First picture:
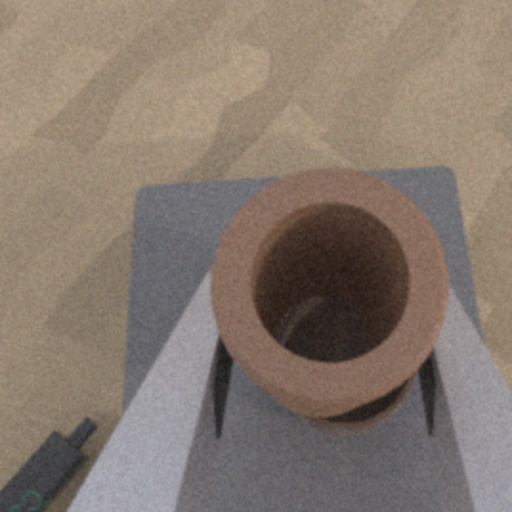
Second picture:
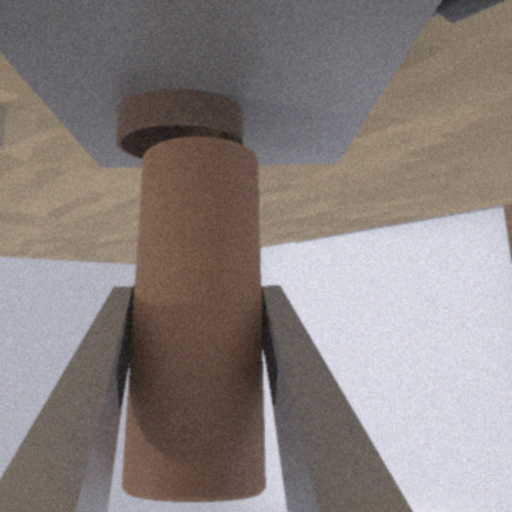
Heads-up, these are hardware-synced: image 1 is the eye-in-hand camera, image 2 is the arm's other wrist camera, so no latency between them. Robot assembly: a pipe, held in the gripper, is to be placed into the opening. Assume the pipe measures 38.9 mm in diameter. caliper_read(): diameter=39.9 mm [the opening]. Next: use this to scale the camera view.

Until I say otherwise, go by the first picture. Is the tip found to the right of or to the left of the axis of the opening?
Left
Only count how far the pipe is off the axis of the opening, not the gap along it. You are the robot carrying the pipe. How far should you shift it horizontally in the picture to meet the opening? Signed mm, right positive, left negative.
+6.9 mm
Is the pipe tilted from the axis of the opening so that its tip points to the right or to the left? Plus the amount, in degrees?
1° left
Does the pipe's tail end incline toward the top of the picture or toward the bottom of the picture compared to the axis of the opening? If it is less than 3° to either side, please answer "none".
Down
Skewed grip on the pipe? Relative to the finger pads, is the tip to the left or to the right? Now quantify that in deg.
1° left
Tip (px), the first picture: (321, 343)
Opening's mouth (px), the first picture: (345, 349)
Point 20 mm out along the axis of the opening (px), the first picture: (347, 332)
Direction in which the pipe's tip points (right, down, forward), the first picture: [-0.06, 0.37, 0.93]
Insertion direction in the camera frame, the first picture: [-0.04, 0.49, 0.87]
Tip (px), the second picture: (200, 163)
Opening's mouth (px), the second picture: (180, 146)
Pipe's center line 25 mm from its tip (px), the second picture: (199, 234)
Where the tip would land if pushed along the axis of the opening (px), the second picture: (200, 146)
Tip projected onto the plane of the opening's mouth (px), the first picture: (321, 348)
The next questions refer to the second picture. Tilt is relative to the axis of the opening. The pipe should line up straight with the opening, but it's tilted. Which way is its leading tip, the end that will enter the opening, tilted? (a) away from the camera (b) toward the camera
a
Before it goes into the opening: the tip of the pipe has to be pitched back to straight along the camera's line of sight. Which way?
Toward the lens
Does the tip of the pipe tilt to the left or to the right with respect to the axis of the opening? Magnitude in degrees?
1° right
